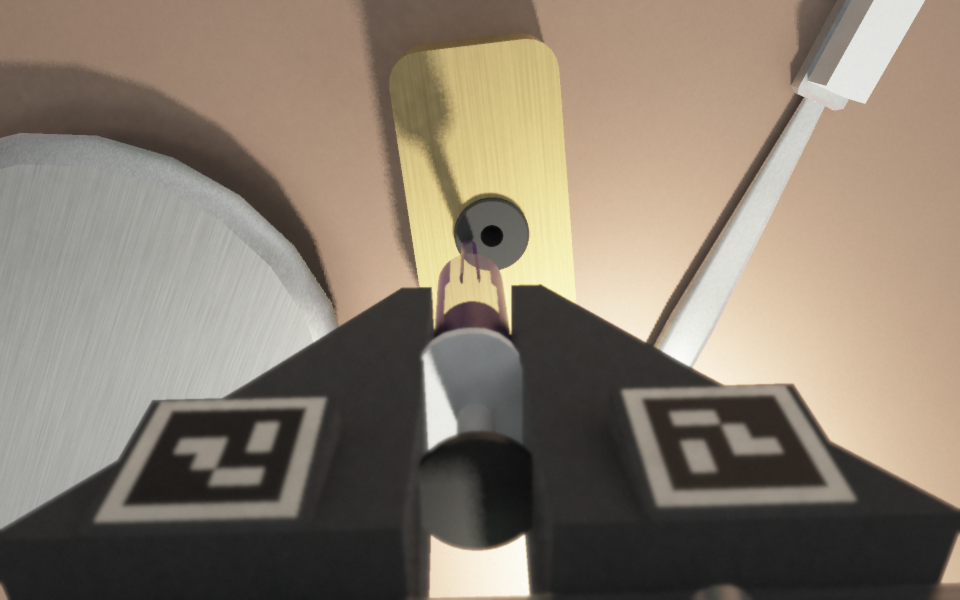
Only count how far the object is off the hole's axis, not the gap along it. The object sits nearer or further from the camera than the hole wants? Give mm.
Further, 1.5 mm.

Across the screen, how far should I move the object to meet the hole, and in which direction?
4.6 mm to the right
